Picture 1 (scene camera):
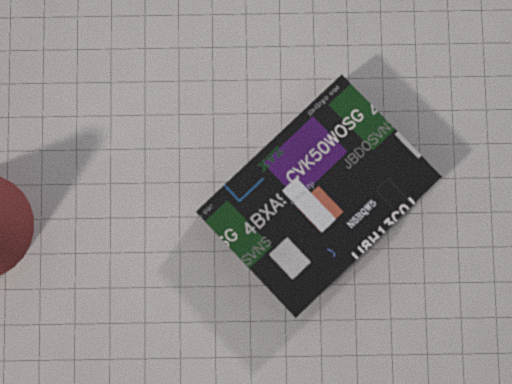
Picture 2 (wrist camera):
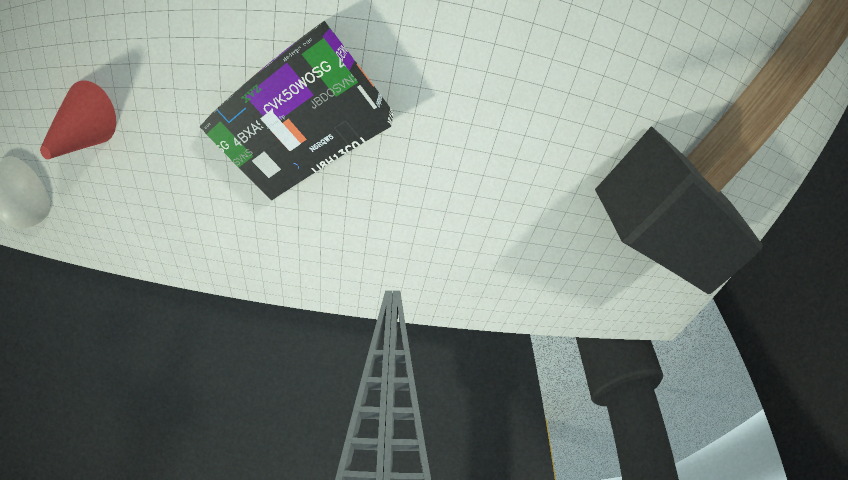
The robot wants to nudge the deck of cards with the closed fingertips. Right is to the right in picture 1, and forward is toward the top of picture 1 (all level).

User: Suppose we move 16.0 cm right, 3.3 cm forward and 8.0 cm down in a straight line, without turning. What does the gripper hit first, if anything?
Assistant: The mallet
